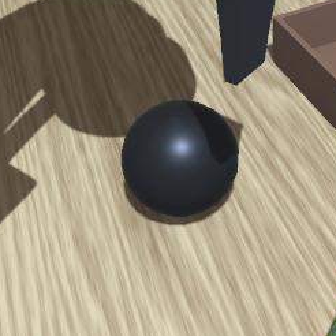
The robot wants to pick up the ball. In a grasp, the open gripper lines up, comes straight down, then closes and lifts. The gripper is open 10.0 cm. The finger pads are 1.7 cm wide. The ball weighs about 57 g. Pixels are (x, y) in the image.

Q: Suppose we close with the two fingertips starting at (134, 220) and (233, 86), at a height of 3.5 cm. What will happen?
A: It's held firmly, and lifts cleanly.
